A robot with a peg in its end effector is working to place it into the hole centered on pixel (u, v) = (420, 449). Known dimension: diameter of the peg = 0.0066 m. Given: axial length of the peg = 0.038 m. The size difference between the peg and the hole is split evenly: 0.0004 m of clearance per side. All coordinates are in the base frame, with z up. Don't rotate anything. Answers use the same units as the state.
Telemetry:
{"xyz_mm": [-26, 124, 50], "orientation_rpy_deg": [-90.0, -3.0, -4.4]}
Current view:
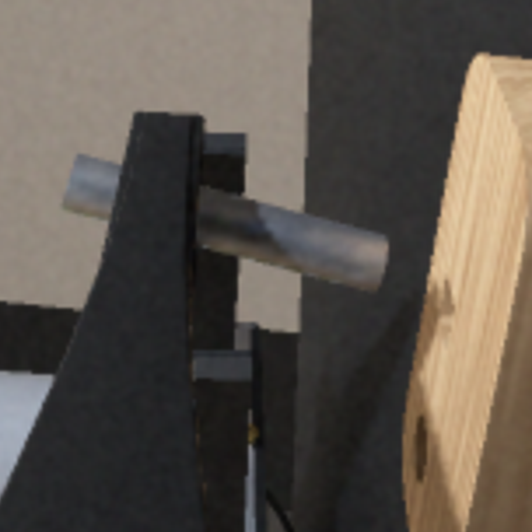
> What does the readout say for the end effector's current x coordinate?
-26
